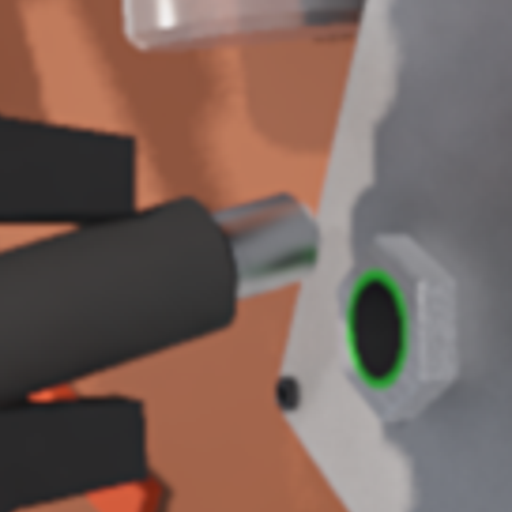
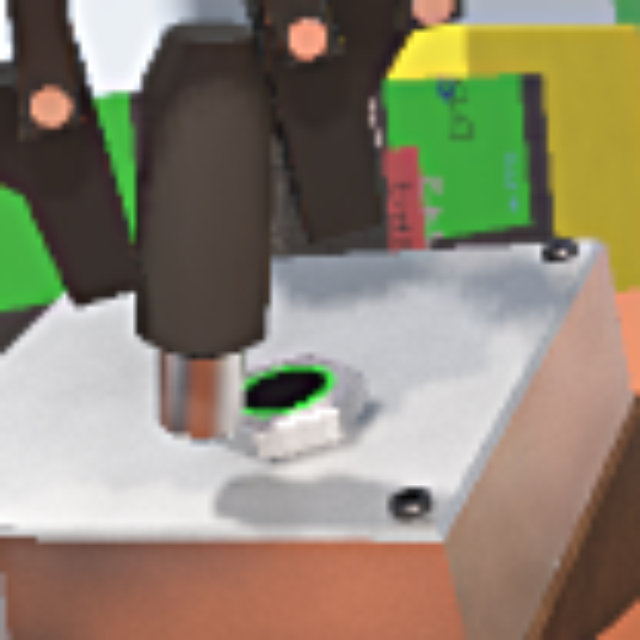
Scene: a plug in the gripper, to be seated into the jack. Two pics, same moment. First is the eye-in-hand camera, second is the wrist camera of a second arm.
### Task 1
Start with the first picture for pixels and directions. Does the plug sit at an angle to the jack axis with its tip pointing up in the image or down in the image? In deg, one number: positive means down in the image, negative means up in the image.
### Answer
-15

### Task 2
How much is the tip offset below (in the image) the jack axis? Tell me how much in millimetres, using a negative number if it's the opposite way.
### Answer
-11.9

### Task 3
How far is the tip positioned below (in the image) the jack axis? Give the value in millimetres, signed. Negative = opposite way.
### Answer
-11.9

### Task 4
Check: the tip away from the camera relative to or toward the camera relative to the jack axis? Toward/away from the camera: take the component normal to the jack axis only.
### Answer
away

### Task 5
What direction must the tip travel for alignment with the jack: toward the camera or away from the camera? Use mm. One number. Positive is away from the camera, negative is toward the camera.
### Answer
-11.6

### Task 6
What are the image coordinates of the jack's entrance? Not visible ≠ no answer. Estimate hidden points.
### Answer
[376, 329]

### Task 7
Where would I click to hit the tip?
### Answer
[304, 231]

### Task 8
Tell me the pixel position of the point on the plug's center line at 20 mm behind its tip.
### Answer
[158, 277]

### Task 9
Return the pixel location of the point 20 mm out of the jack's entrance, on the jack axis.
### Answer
[215, 337]

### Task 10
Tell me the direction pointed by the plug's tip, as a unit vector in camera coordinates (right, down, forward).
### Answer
[0.85, -0.31, 0.43]

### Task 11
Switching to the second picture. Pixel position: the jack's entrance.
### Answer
[283, 390]

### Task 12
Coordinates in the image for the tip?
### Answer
[199, 431]

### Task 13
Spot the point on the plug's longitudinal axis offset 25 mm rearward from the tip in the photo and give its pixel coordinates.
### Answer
[203, 246]

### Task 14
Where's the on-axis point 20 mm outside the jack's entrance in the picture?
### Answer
[248, 255]

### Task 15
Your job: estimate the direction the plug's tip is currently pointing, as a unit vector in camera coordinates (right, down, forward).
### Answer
[-0.05, 0.94, 0.34]

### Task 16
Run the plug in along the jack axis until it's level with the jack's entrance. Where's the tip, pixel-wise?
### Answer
[205, 451]

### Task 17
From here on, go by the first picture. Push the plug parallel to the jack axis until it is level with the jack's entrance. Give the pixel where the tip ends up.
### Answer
[326, 231]

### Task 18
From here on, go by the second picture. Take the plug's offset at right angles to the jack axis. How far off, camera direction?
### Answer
11.6 mm too close to the camera.

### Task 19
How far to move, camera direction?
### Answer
11.6 mm away from the camera.
